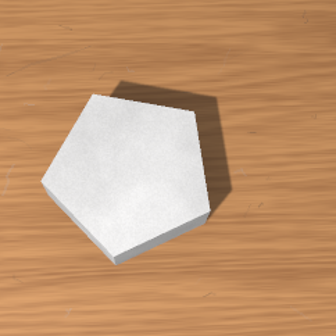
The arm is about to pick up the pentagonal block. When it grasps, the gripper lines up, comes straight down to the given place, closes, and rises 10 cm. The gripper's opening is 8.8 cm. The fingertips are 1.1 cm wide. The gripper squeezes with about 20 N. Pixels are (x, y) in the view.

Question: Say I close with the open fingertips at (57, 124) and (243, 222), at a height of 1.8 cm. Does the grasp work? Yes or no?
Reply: Yes
